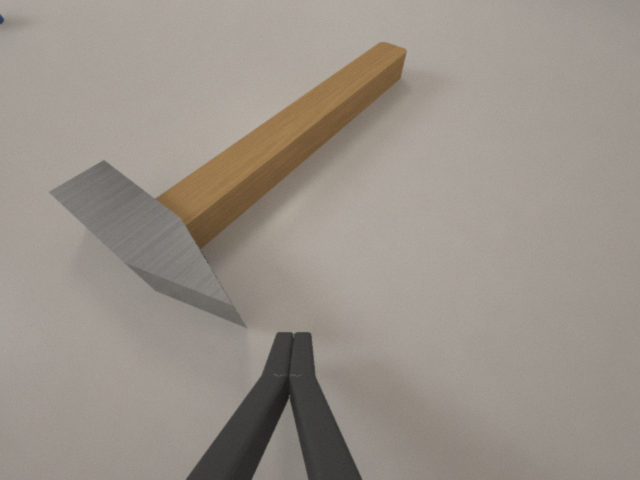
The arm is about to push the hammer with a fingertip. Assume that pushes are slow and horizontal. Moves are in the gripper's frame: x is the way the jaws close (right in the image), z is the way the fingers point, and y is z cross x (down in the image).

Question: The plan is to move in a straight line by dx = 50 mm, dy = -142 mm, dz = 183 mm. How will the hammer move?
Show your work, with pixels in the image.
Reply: The push goes from (294, 345) to (366, 65).
In the image, it goes mostly up.
The center of mass is at (170, 218).
The push's line passes right of the center of mass.
Pushing up, right of the center of mass, turns it counterclockwise.
Answer: It slides, and turns counterclockwise by about 10° (seen from above).

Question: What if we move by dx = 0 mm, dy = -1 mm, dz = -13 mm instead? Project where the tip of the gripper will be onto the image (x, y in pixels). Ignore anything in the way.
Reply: (291, 364)
